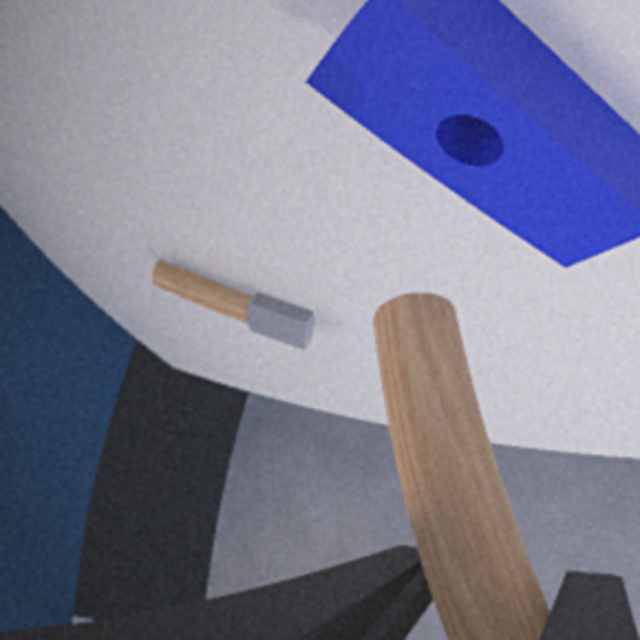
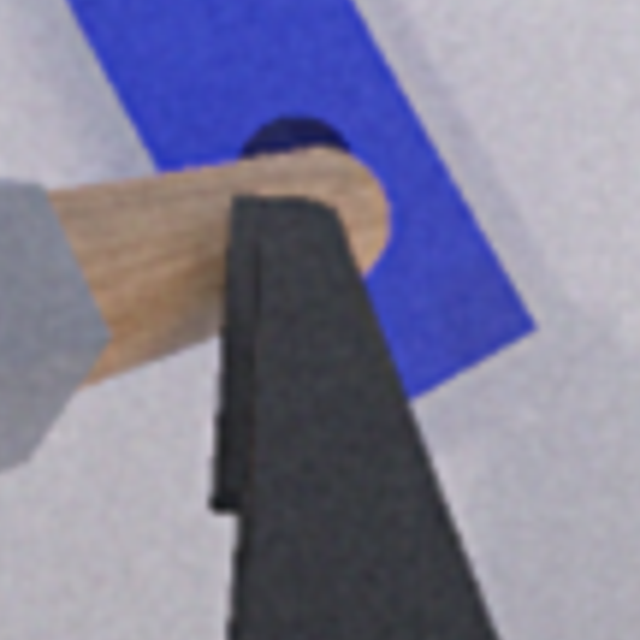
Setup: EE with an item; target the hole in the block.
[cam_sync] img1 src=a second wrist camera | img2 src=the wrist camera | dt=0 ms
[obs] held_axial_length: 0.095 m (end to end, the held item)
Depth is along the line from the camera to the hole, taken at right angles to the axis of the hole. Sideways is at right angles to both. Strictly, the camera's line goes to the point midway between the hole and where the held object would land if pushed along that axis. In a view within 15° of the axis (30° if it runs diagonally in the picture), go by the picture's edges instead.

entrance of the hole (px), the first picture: [469, 141]
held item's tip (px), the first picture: [414, 318]
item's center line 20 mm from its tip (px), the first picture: [438, 431]
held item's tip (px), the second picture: [319, 218]
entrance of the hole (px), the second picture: [295, 171]
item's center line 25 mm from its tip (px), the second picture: [217, 248]
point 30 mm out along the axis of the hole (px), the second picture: [318, 205]
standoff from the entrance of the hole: 40 mm
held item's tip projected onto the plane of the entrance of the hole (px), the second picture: [289, 171]
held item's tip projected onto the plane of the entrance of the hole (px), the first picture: [473, 141]
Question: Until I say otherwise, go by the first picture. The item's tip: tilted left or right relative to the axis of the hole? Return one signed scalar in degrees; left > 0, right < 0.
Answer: +21
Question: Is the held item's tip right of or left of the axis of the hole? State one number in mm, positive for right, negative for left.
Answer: +1
